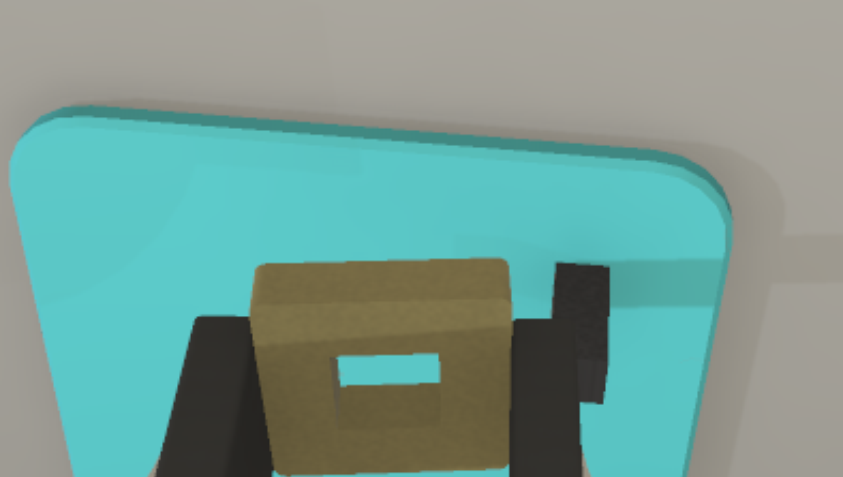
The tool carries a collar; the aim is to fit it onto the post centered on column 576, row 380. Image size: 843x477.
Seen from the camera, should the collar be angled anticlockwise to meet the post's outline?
No
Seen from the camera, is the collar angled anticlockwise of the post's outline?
Yes
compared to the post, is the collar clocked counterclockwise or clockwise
counterclockwise
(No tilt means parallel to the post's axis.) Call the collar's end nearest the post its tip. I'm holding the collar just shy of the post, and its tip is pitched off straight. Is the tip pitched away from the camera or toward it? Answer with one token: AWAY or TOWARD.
TOWARD
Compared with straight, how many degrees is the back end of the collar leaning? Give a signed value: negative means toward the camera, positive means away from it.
+3°
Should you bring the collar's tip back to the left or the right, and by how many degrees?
The right, 7°
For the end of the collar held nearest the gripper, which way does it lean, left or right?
right
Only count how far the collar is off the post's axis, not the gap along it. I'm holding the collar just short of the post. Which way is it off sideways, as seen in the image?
Left.
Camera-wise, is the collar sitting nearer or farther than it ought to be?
nearer
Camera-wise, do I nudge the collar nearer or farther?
farther
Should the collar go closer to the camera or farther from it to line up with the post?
Farther
